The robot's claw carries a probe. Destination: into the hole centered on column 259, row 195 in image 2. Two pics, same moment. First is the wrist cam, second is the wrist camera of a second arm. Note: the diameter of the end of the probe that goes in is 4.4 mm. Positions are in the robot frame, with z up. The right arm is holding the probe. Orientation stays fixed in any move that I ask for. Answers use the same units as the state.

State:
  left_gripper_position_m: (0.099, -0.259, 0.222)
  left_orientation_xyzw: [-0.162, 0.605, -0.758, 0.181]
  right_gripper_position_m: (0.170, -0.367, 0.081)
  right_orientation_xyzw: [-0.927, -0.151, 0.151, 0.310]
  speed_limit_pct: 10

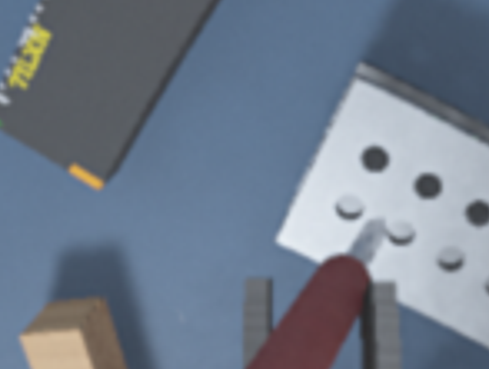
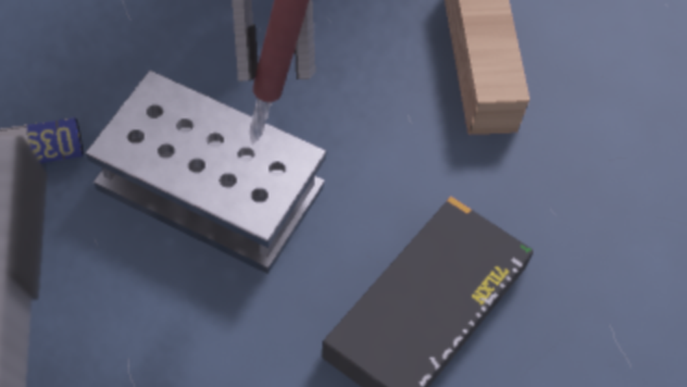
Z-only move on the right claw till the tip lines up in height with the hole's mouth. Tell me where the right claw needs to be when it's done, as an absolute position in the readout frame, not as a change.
(0.170, -0.367, 0.059)
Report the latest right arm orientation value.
[-0.927, -0.151, 0.151, 0.310]
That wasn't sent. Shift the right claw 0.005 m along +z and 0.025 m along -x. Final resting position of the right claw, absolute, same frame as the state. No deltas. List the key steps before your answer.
Now at (0.170, -0.367, 0.081)
Move by (-0.025, 0.000, 0.005)
x: 0.170 - 0.025 = 0.145
y: -0.367 + 0.000 = -0.367
z: 0.081 + 0.005 = 0.086
Answer: (0.145, -0.367, 0.086)
